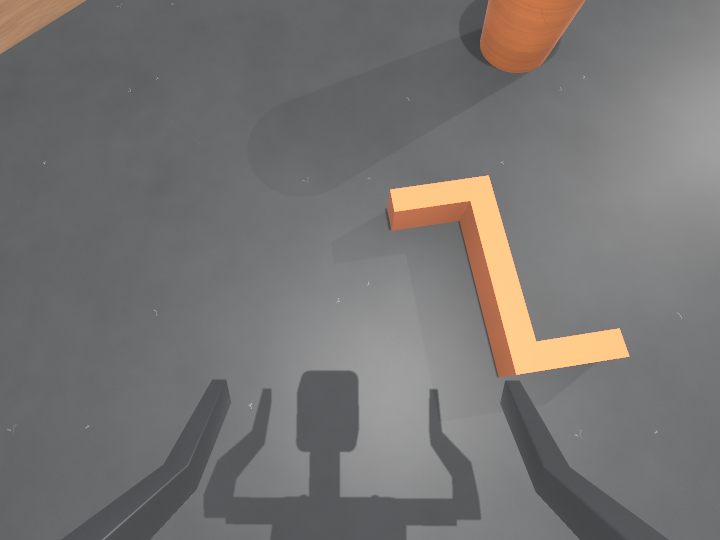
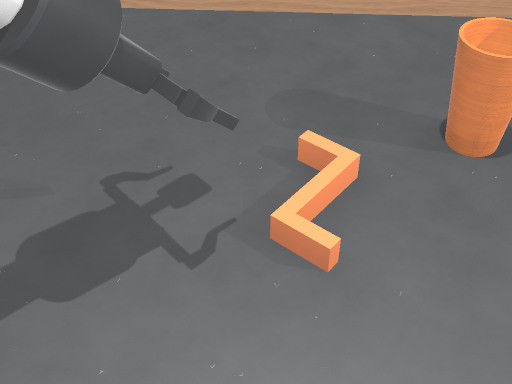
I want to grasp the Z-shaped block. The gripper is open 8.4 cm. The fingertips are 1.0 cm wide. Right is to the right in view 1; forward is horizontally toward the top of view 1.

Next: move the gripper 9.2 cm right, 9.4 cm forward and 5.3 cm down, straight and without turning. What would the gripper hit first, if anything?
Nothing

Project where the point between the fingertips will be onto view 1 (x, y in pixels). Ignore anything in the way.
(546, 198)

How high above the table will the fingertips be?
5.3 cm
